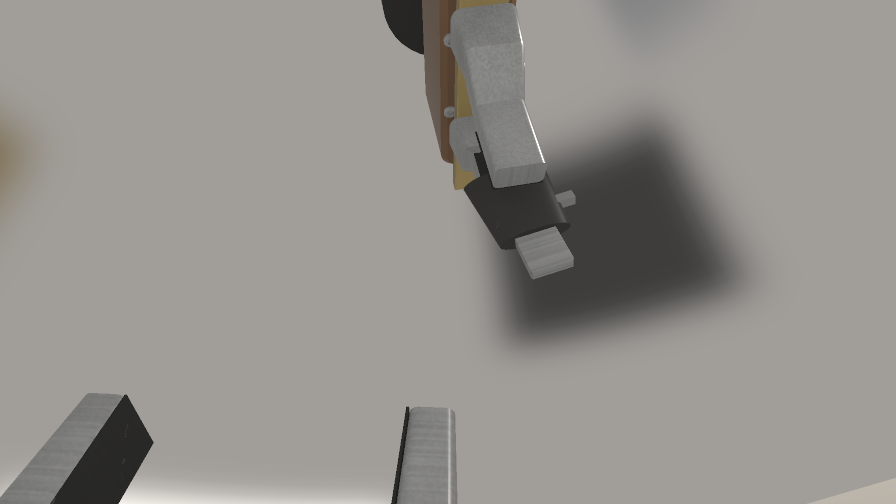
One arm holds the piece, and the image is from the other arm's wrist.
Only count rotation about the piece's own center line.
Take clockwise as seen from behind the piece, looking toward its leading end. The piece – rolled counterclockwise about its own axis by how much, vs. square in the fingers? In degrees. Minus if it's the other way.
-6.4
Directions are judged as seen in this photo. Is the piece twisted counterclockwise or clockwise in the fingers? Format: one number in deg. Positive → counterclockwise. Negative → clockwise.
6.4
